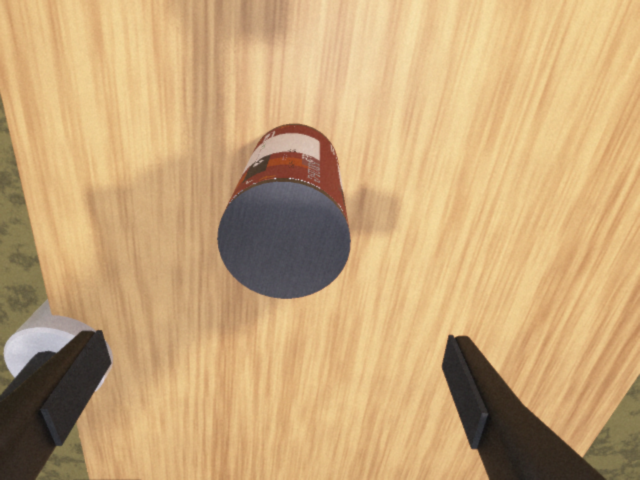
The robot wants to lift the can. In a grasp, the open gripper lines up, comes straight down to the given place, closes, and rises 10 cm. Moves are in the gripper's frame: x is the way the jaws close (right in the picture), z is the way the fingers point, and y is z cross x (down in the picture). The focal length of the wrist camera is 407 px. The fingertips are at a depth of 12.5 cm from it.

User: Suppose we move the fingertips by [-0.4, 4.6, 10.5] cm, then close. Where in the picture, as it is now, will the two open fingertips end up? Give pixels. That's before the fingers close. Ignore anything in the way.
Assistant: [199, 279] and [374, 282]

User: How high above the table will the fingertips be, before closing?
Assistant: 10.0 cm

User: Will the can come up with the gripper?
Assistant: No.
